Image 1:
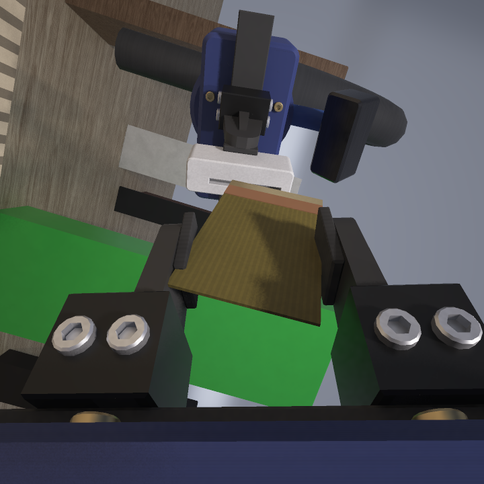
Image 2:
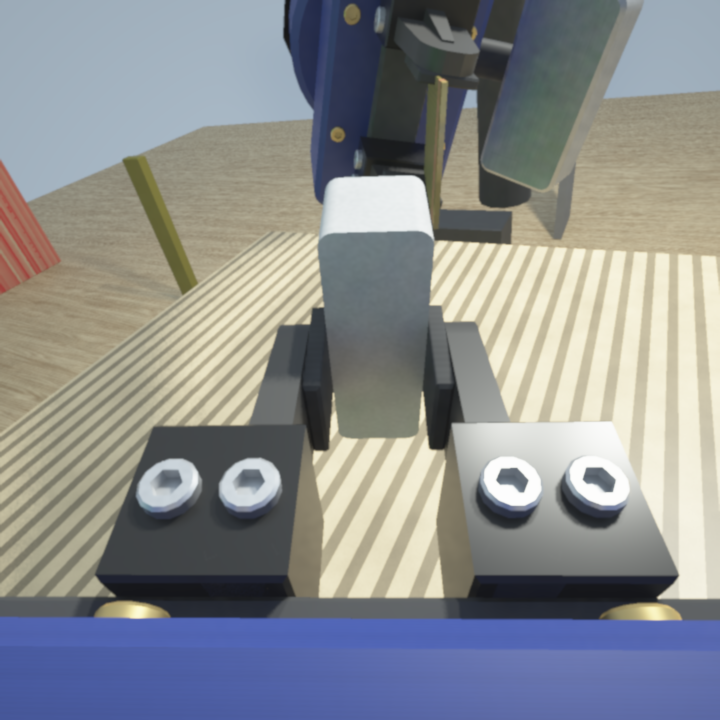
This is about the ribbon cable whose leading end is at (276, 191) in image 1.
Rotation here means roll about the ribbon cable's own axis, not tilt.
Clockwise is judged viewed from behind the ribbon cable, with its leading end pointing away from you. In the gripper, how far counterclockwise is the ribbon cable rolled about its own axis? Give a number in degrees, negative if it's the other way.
-11
